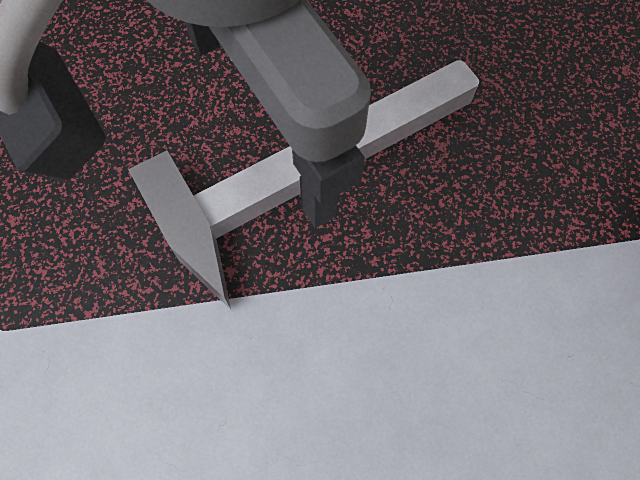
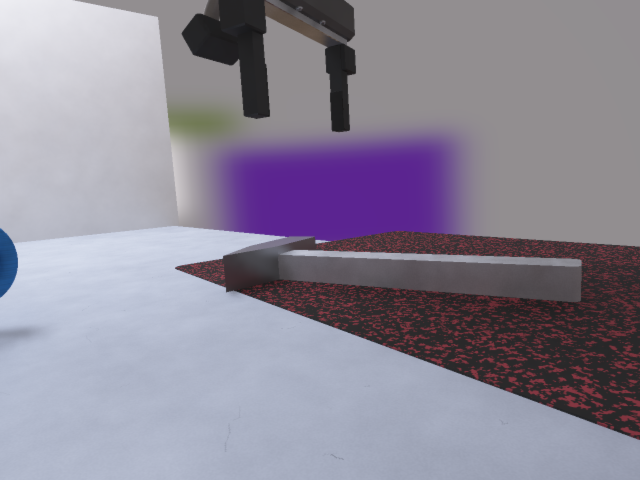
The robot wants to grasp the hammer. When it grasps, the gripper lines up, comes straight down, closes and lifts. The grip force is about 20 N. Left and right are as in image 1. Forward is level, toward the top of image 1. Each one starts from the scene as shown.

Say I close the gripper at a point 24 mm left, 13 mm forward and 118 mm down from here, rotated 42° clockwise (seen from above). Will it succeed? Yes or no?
No

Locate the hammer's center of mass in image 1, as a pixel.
[201, 211]

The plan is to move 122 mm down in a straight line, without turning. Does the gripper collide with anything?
No

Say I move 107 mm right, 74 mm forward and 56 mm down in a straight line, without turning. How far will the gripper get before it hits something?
All the way
